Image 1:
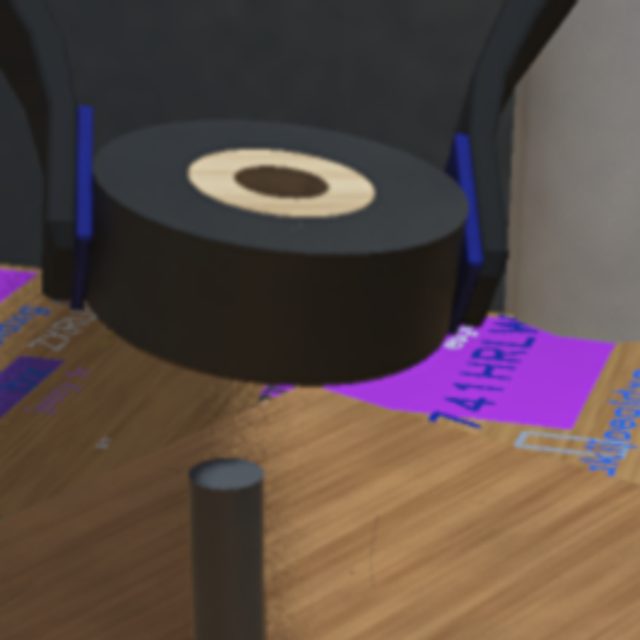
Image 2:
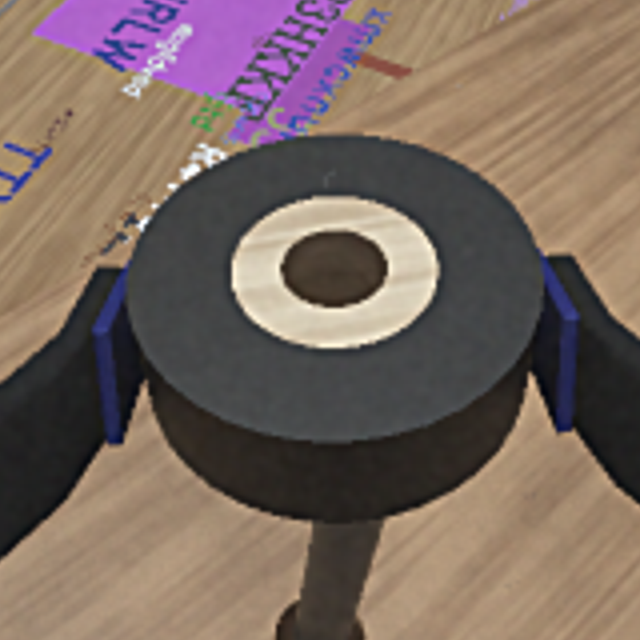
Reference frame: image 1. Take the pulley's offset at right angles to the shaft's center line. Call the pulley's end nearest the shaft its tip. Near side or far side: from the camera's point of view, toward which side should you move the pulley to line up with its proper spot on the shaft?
Far side
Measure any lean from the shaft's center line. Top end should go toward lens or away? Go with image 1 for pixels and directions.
away
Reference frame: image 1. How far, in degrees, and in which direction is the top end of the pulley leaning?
6.9° to the right
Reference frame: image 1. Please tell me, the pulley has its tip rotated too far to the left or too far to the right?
Too far to the left.
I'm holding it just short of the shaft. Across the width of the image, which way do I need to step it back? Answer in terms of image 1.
To the left.
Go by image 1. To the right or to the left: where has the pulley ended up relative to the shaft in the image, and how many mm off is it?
To the right, 4.5 mm
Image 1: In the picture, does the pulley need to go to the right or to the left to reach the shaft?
It needs to go to the left.
